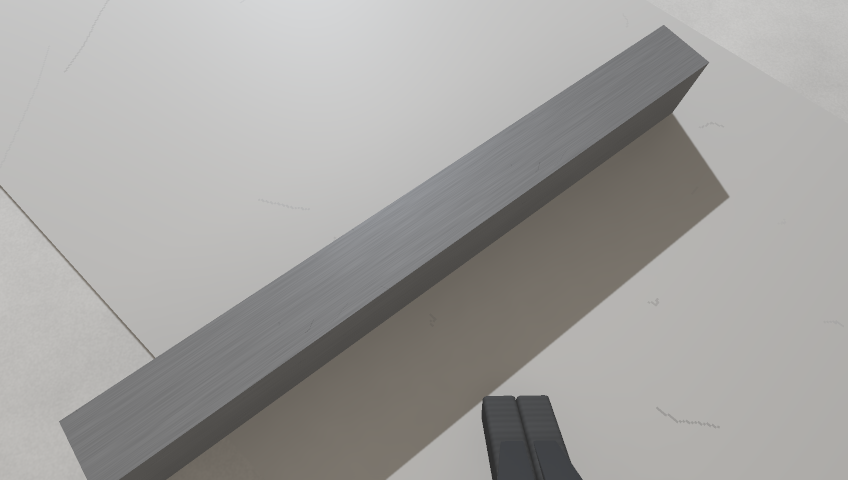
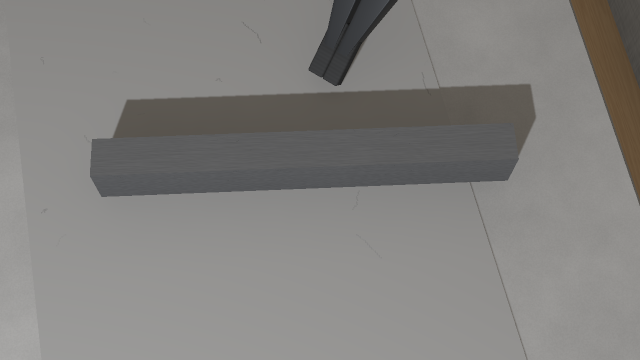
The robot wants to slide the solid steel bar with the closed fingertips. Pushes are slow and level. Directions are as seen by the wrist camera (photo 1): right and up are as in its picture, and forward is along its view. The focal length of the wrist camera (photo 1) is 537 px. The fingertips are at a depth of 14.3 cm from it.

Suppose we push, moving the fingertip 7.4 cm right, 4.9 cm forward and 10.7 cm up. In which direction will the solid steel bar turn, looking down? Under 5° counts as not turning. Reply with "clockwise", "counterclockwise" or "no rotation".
no rotation
